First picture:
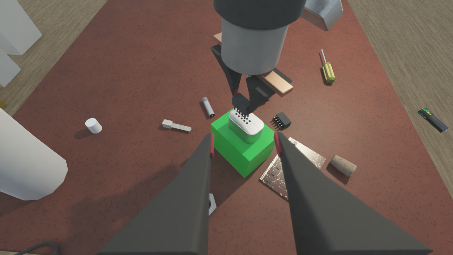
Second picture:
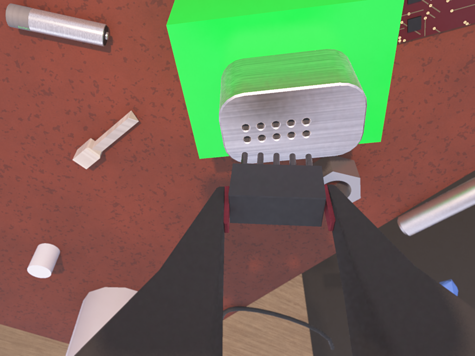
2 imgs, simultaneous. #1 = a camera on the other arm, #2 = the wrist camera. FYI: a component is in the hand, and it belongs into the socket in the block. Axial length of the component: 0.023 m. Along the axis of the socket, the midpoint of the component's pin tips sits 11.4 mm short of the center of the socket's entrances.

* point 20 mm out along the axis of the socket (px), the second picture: (281, 170)
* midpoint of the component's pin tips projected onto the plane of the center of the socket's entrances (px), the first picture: (240, 118)
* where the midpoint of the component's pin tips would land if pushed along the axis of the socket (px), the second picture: (273, 140)
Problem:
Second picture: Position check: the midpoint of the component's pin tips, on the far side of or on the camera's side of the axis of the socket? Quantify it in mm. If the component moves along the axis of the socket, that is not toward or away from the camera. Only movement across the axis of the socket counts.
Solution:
3.8 mm to the far side
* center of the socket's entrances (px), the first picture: (242, 117)
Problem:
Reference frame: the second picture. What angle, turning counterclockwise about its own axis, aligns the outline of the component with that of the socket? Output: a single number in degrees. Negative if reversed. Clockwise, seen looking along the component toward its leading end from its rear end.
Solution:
5
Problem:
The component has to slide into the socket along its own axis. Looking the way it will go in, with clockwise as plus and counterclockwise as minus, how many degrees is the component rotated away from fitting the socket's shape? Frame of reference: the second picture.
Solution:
+5°
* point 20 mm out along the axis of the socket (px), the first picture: (244, 107)
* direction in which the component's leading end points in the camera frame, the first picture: [-0.02, 0.64, 0.77]
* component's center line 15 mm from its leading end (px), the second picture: (276, 192)
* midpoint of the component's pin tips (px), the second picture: (276, 161)
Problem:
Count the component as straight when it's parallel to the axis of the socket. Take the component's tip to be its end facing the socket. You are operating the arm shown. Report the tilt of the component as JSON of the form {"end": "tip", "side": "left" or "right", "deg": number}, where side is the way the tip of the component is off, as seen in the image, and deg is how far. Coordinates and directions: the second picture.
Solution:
{"end": "tip", "side": "right", "deg": 4}
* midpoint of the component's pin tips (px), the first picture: (241, 113)
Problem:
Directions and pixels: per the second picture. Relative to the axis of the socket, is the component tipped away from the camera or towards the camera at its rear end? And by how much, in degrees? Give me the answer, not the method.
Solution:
4° towards
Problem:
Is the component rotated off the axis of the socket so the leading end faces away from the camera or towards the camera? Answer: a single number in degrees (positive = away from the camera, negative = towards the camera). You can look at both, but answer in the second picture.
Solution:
4
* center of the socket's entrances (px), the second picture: (276, 131)
